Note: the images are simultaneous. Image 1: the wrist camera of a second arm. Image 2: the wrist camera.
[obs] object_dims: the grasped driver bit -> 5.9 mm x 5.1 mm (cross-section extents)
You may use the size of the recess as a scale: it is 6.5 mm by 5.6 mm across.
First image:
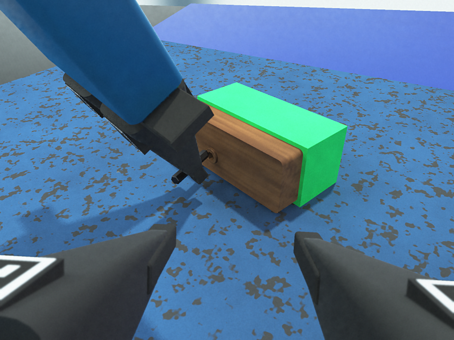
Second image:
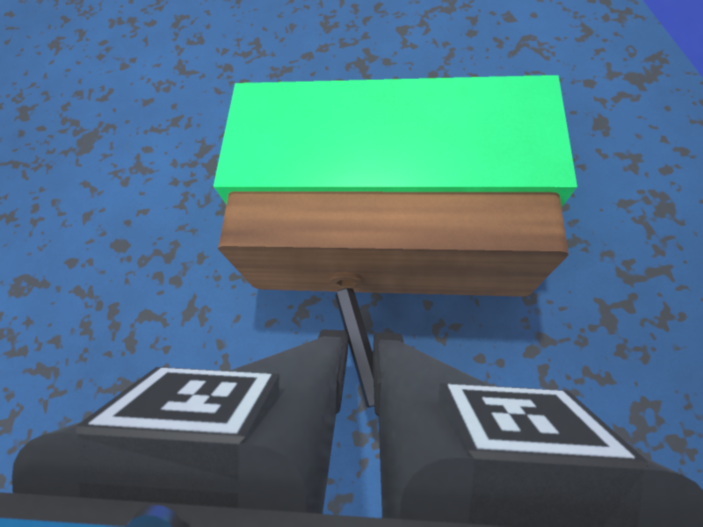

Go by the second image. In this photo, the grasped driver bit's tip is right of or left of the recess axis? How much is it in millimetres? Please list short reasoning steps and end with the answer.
Tip at (343, 291), recess at (346, 283)
Gap along the axis ≈ 3.9 mm
Pushed straight in, it lands at (344, 278)
Its miss has a component of 1.6 px left
Scale that way ≈ 3.28 px/mm
Offset = 1.6 / 3.28 = 0.5 mm
Answer: 0.5 mm left
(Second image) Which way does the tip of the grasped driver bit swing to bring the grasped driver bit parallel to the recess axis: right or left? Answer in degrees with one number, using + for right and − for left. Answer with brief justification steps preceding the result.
Tip at (343, 291)
20 mm back along its center line: (362, 356)
If it were straight, that would be at (339, 359)
The difference has a component of 23.2 px right
At about 3.59 px/mm, that's 23.2 / 3.59 = 6.5 mm
Its back end leans asin(6.5 / 20) = 19° that way, so its tip points left
Answer: 19
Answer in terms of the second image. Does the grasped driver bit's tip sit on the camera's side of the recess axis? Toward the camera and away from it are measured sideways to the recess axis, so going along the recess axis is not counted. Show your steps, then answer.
The second image: tip at (343, 291), recess at (346, 283)
The first image: tip at (205, 153), recess at (210, 156)
Let g be the gap along the axis, d the offset away from the second image's camera, and s the offset to the right in the second image
s ≈ -0.5 mm
In the second image it looks 2.4 mm out along the axis: 0.94 g + 0.33 d = 2.4
In the first image it looks -3.1 mm across the axis (down is positive): 0.69 d + 0.72 s = -3.1
Solving: g = 3.9 mm, d = -4.0 mm
Answer: yes
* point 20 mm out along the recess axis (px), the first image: (185, 168)
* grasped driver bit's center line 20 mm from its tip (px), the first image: (187, 168)
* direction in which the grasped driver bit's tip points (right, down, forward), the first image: [0.49, -0.50, 0.71]
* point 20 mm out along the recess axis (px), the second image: (341, 348)
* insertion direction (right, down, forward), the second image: [0.06, -0.93, 0.38]
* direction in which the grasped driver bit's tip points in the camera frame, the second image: [-0.27, -0.88, 0.39]
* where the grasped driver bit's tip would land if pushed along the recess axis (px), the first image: (210, 151)
